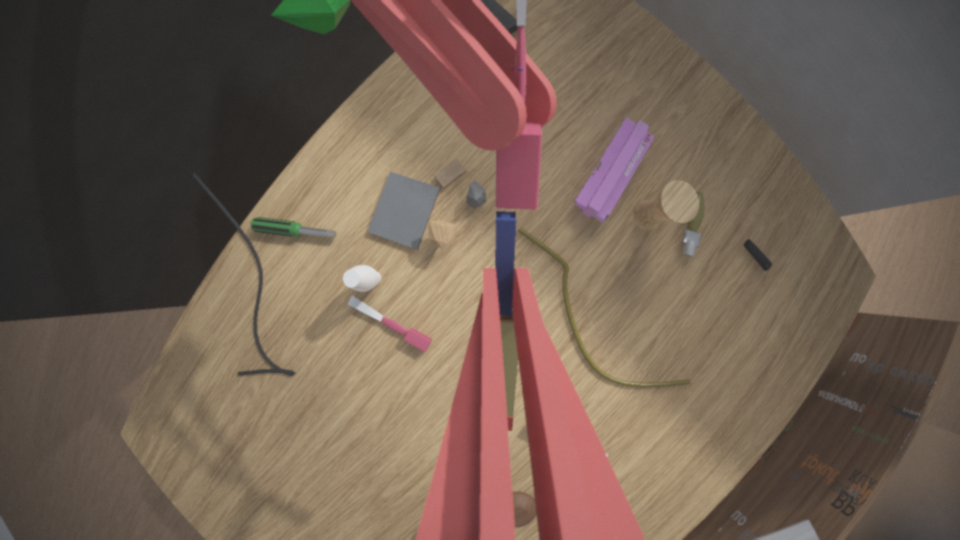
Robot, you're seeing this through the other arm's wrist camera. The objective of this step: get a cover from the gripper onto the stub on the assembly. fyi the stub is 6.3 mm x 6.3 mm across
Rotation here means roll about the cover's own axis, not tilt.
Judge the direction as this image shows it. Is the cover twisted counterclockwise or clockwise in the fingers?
counterclockwise
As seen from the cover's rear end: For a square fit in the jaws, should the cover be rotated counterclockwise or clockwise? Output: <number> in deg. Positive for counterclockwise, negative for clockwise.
-29
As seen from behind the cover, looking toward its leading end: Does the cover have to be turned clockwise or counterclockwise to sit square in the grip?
clockwise
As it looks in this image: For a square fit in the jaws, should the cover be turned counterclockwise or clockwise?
clockwise
